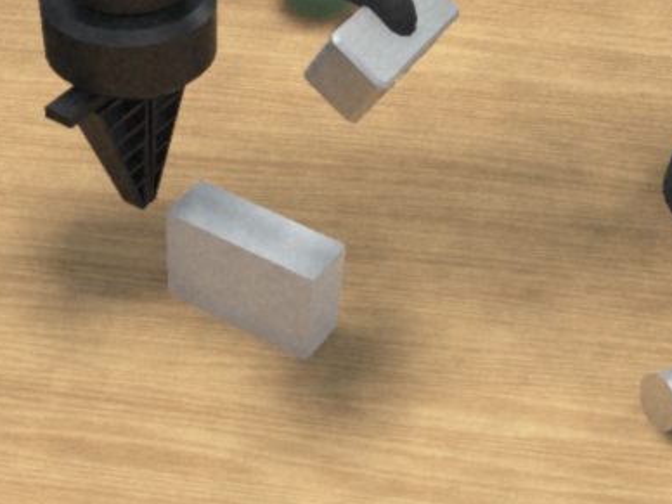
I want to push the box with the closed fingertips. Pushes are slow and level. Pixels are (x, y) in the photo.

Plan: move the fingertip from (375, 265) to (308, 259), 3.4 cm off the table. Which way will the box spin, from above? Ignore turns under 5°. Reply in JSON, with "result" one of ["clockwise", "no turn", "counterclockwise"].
{"result": "clockwise"}
